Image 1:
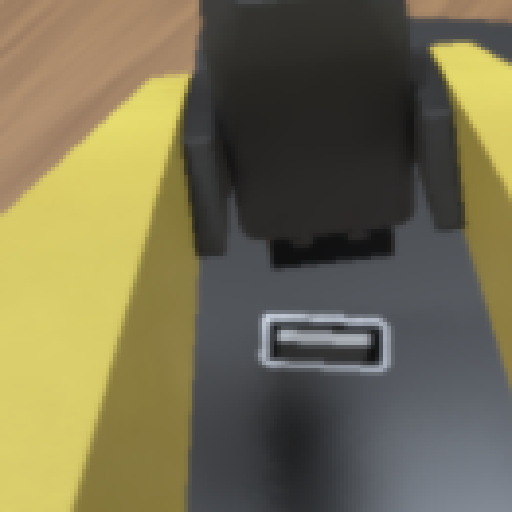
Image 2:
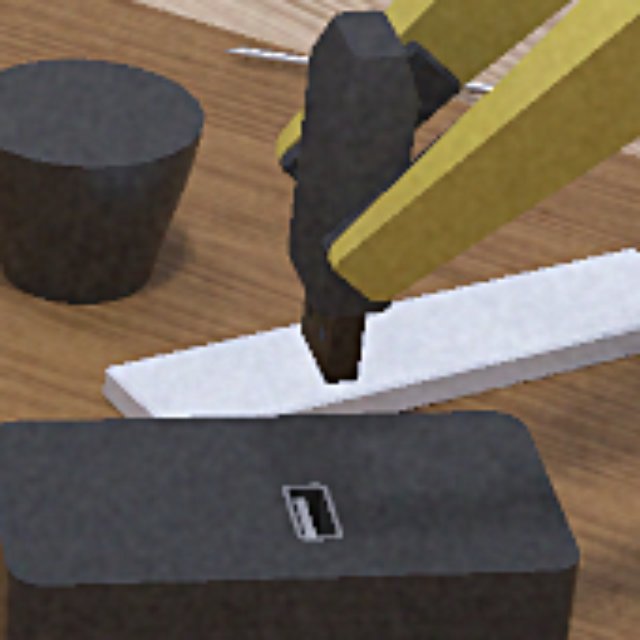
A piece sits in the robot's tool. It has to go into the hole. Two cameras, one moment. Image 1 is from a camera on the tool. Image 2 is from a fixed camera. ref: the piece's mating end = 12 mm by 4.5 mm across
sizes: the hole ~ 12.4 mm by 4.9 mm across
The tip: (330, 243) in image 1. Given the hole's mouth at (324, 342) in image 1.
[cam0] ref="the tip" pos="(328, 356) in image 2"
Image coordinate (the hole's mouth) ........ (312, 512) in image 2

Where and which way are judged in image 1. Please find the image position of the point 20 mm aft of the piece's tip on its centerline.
(319, 145)
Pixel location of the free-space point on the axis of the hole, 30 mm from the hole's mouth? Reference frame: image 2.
(331, 317)
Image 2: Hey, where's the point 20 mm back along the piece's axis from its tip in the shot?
(344, 230)
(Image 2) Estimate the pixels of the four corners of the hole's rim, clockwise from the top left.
(287, 488), (322, 487), (338, 536), (302, 537)
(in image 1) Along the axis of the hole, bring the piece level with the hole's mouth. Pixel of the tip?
(315, 341)
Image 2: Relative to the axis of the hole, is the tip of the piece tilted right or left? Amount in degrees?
1.4° left
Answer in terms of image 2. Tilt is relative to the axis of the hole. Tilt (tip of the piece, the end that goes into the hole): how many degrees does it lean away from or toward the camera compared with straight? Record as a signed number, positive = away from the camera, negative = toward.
6.6°
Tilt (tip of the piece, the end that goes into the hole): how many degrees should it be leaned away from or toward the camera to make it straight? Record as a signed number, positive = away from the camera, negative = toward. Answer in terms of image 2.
-6.6°
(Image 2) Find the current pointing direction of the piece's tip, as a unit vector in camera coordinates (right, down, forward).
[-0.08, 0.76, 0.65]
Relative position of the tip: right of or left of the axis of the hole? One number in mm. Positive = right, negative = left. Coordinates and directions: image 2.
0
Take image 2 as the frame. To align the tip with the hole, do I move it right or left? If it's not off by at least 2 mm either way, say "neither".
neither
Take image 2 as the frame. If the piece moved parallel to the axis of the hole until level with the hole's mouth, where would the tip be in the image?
(313, 516)
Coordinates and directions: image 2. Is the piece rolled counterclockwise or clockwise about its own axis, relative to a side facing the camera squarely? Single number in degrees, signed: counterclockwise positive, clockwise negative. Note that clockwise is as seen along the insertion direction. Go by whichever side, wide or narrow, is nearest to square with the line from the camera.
21.0
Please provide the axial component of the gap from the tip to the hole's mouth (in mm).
25
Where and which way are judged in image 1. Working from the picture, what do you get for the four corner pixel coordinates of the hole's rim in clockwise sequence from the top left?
(268, 318), (382, 325), (382, 366), (266, 360)
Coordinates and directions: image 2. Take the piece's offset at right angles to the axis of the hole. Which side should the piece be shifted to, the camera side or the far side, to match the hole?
The far side, 1 mm.
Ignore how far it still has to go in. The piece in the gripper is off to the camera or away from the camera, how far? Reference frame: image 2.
To the camera, 1 mm.
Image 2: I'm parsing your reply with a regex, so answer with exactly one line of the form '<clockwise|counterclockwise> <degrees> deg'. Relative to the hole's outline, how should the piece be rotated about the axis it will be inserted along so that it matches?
clockwise 7.1 deg
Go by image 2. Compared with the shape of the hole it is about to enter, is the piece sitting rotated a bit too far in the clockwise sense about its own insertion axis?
No
